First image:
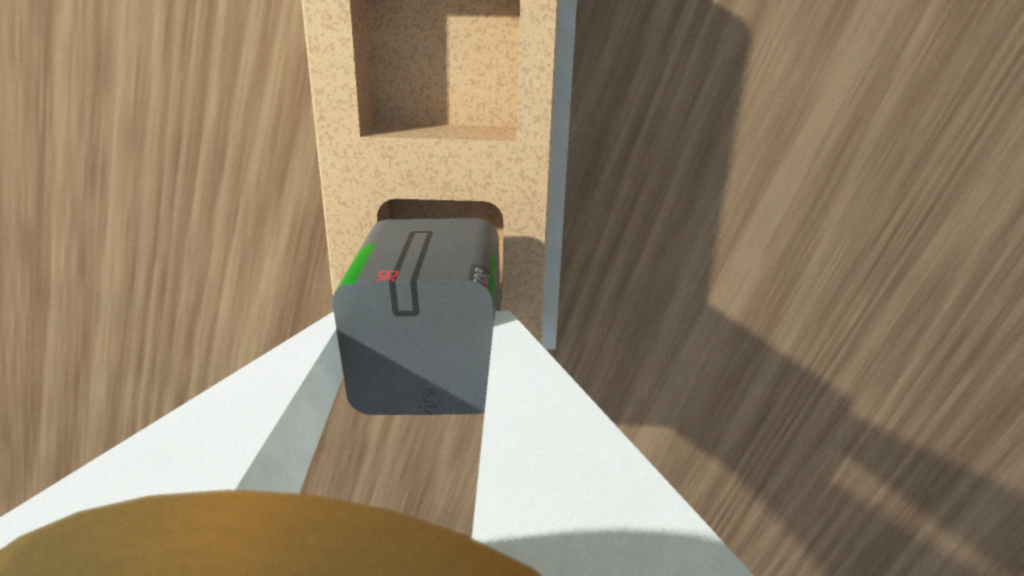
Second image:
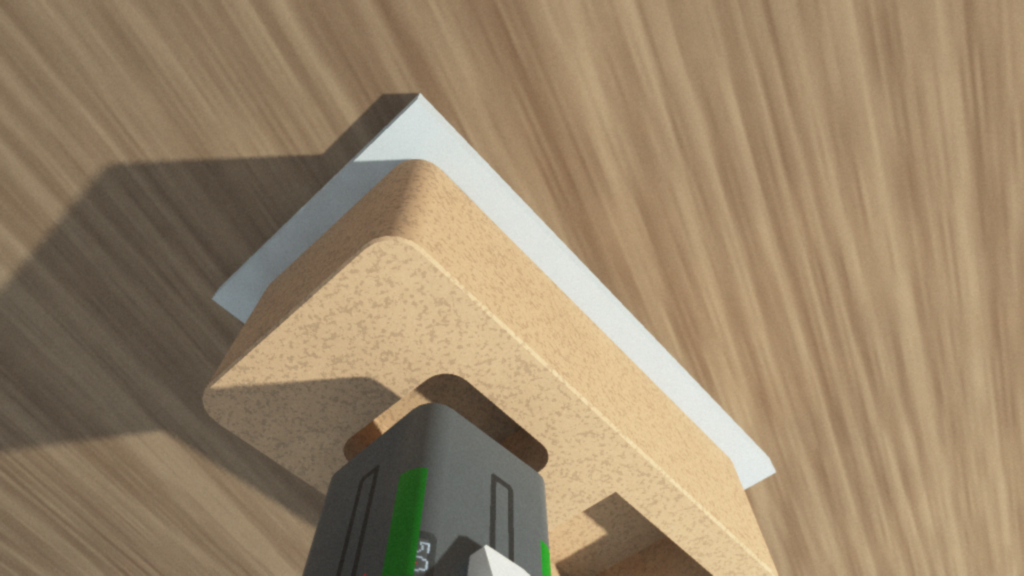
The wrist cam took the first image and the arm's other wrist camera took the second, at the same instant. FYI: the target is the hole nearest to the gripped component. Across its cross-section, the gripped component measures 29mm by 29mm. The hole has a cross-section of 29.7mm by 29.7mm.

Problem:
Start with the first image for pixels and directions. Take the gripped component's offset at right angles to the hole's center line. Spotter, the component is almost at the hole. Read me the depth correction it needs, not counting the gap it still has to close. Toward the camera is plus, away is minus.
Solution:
+1.3 mm
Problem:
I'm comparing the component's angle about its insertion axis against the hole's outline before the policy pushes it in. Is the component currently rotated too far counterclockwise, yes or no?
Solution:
Yes.
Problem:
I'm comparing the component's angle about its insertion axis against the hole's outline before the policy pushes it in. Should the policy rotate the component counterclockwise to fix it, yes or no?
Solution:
No.
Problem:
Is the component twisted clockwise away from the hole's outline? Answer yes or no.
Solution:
No
